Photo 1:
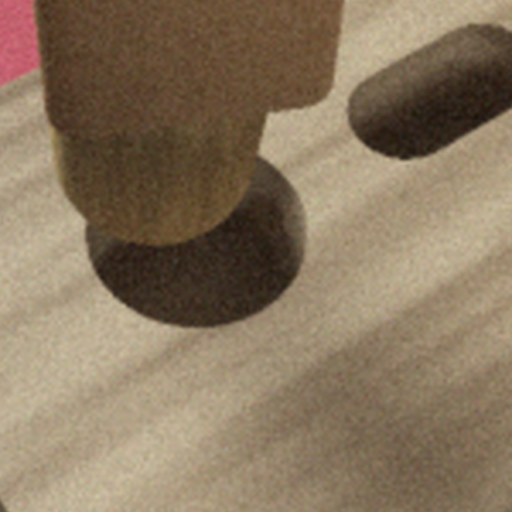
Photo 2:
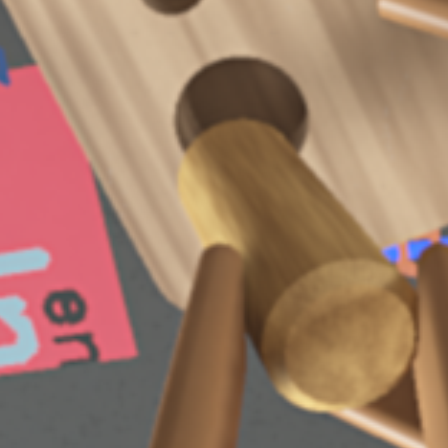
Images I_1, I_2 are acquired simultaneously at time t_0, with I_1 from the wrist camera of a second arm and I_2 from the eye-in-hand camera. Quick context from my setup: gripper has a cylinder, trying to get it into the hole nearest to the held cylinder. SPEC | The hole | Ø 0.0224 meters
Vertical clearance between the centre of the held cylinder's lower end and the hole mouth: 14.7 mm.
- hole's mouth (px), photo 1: (197, 230)
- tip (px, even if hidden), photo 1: (154, 153)
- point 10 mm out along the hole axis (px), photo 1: (198, 174)
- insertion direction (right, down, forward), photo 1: [-0.05, 0.56, 0.83]
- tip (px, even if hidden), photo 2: (235, 174)
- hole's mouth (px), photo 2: (241, 121)
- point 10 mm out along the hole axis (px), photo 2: (236, 139)
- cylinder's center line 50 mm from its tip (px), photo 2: (332, 319)
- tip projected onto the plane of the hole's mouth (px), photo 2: (242, 145)
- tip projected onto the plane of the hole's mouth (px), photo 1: (156, 236)
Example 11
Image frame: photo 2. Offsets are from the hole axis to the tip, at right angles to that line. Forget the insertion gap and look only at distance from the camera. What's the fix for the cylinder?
Move it toward the camera.
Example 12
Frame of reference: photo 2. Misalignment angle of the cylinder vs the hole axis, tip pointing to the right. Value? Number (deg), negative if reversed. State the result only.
-17
